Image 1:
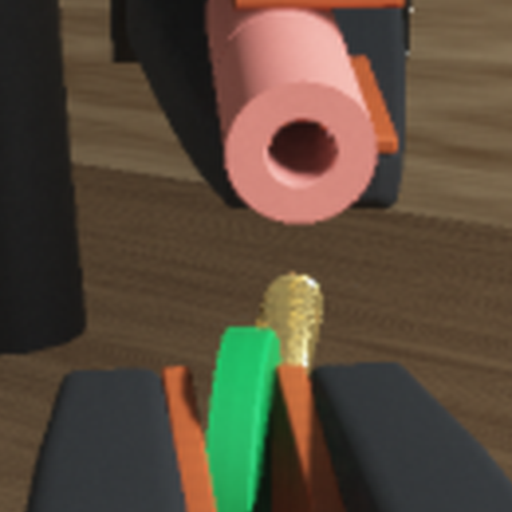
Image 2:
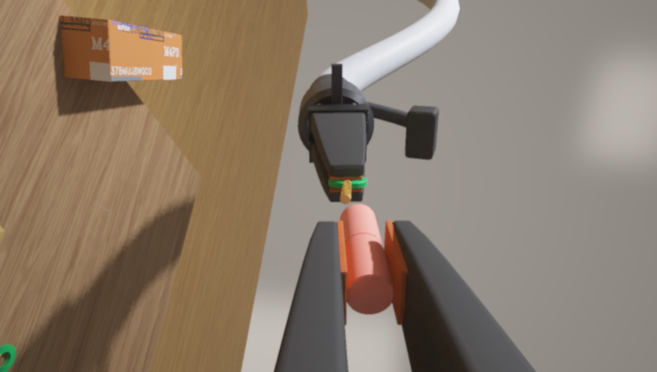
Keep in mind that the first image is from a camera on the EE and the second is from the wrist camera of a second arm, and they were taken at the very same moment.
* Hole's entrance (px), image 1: (301,153)
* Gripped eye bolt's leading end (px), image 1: (293,301)
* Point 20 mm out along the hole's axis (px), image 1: (320,233)
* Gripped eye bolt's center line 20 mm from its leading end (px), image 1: (270,389)
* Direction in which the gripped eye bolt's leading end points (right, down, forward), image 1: [0.21, -0.28, 0.94]
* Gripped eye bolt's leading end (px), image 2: (345,199)
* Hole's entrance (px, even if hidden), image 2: (357,220)
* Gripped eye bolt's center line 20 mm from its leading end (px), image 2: (346,189)
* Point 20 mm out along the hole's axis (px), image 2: (354,199)
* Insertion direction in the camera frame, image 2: [0.01, 0.37, -0.93]
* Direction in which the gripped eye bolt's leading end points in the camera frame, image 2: [-0.08, 0.21, -0.97]
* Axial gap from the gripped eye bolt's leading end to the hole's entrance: 26.0 mm
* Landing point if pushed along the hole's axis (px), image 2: (348,226)
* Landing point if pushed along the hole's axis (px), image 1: (271,189)

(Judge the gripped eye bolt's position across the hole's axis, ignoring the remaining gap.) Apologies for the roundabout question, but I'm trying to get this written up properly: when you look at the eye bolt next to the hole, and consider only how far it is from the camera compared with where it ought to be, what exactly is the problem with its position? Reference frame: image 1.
It's too far from the camera

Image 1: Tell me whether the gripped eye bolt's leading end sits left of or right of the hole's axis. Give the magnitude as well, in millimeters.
3.4 mm left

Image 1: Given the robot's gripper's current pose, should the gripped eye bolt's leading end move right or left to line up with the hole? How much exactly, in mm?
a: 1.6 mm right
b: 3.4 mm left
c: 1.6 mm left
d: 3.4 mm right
d

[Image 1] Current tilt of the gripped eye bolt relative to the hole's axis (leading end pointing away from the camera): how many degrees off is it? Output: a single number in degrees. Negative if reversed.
+7

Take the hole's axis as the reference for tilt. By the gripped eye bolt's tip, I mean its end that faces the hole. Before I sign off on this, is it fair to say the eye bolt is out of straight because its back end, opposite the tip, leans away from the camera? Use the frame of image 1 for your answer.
No

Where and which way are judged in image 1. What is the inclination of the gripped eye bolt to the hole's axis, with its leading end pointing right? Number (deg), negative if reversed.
+8

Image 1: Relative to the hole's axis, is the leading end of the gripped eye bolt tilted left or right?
Right

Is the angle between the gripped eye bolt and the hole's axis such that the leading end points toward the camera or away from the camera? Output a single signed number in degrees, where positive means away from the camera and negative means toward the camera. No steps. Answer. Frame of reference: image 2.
-10

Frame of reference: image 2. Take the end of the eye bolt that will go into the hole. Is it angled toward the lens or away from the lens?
Toward the lens
